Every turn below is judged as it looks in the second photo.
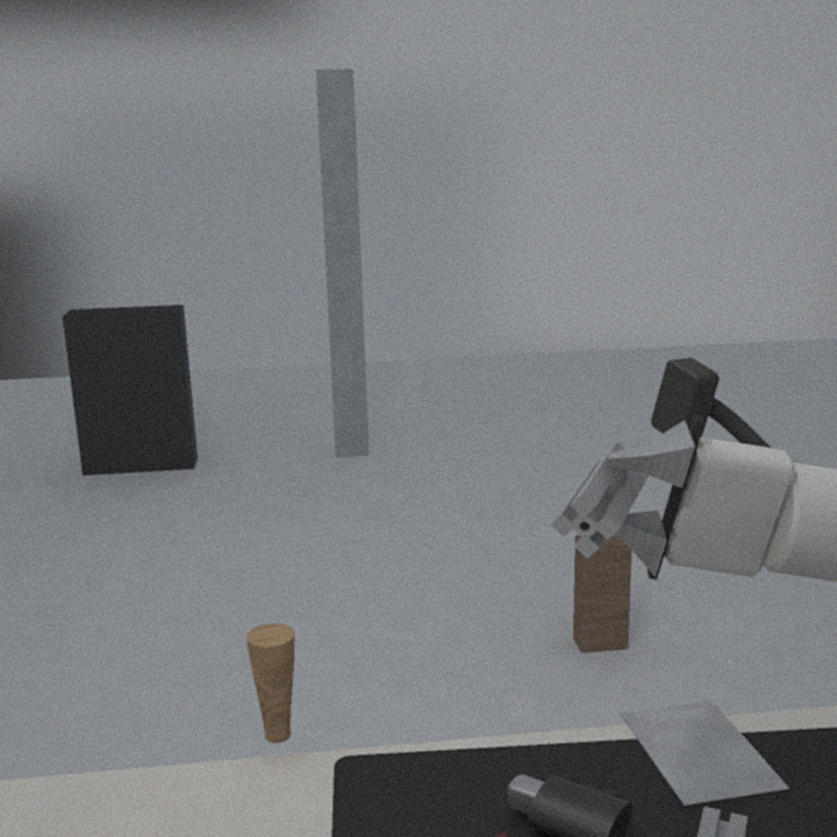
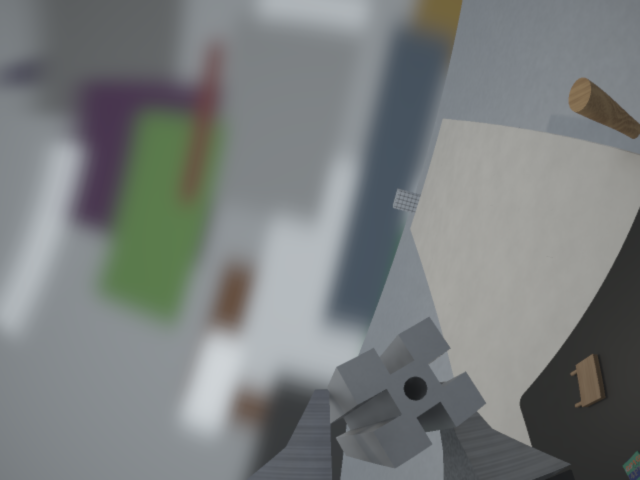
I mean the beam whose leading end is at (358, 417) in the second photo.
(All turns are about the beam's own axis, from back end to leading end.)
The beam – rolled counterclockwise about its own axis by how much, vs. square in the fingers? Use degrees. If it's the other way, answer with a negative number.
+27
